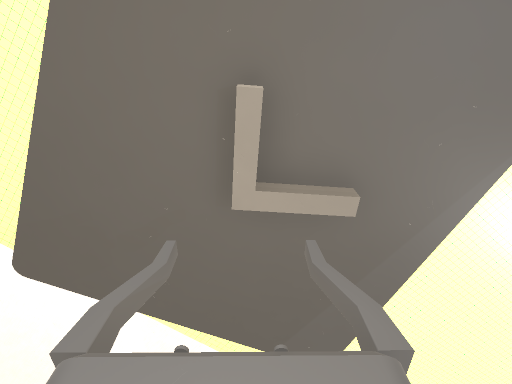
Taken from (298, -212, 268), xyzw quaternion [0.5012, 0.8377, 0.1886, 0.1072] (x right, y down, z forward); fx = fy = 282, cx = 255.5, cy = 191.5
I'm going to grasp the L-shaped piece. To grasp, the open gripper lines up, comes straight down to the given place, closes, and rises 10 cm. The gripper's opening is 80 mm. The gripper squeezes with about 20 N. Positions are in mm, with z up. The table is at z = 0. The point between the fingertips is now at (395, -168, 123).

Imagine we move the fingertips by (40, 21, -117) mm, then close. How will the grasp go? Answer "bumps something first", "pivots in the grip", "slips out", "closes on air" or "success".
closes on air

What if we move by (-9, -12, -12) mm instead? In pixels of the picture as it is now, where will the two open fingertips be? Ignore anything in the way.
(168, 218) and (293, 218)

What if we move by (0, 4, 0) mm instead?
(183, 250) and (310, 250)
